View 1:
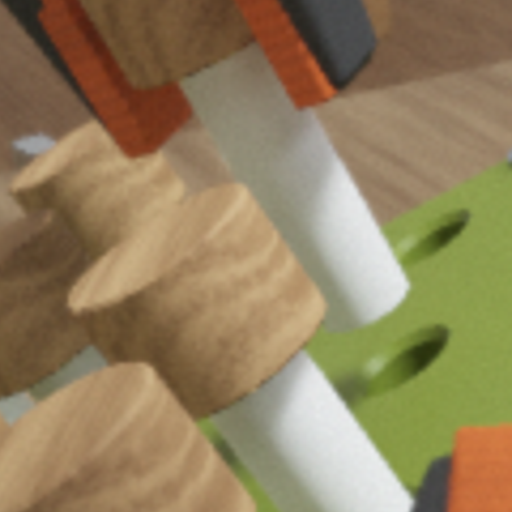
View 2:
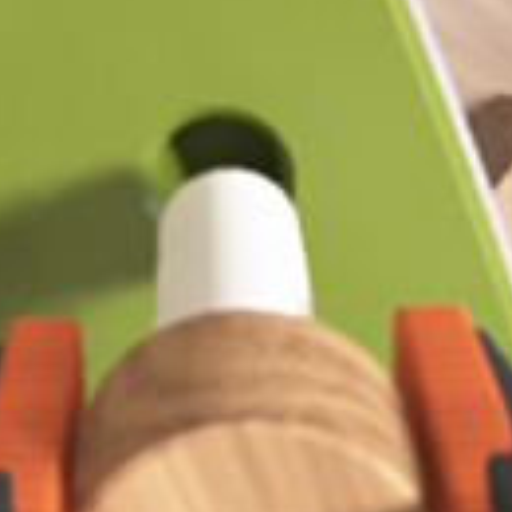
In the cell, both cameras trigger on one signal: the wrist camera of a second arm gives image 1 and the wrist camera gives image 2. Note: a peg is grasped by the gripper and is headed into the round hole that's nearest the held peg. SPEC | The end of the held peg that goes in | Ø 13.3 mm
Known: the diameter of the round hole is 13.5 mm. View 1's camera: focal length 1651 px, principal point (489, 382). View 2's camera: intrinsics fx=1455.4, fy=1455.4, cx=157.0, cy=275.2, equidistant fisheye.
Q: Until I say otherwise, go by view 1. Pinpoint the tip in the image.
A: (364, 304)
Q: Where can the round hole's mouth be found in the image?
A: (401, 361)
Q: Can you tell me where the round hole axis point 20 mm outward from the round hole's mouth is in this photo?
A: (324, 248)
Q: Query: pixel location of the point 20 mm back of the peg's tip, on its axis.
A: (295, 183)
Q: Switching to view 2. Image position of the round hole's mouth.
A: (217, 180)
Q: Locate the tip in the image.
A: (227, 234)
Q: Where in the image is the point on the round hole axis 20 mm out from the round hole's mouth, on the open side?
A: (198, 254)
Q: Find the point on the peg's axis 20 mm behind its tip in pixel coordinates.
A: (234, 323)
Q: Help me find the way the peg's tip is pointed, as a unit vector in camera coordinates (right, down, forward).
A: [0.02, -0.40, 0.91]
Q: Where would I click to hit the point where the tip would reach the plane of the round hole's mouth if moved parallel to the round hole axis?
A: (236, 196)
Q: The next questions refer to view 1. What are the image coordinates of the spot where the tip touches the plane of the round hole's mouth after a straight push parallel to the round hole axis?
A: (406, 365)
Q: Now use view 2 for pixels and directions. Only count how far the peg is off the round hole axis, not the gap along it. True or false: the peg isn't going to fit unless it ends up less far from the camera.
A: True
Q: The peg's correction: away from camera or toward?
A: Toward the camera.
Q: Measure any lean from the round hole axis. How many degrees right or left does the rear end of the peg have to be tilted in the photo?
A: 6.2° left.
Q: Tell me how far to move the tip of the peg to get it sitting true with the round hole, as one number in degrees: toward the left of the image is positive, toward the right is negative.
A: -6.2°
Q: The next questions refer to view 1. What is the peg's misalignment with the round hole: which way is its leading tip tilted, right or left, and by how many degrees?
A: Left, 4.3 degrees
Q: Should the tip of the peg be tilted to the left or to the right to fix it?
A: The tip should be tilted to the right.
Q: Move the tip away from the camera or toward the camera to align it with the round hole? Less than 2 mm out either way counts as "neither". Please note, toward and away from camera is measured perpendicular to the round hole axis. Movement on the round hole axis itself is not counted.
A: Away
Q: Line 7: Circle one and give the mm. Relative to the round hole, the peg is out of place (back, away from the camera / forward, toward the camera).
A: Forward, toward the camera, 2.5 mm
